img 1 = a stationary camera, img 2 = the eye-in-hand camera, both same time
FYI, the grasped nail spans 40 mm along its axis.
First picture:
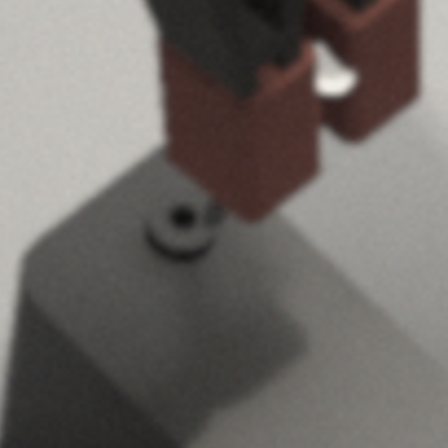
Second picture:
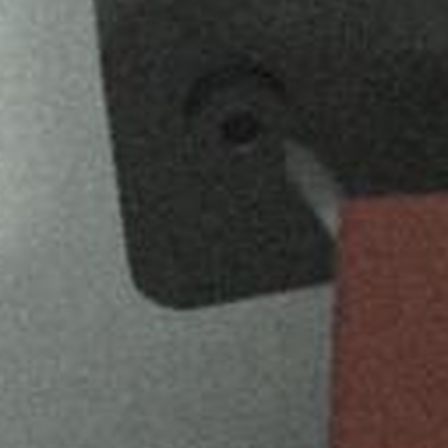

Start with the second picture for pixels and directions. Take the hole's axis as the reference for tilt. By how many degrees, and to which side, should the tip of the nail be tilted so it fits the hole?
12° to the right
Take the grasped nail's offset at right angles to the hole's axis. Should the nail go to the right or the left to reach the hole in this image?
The left
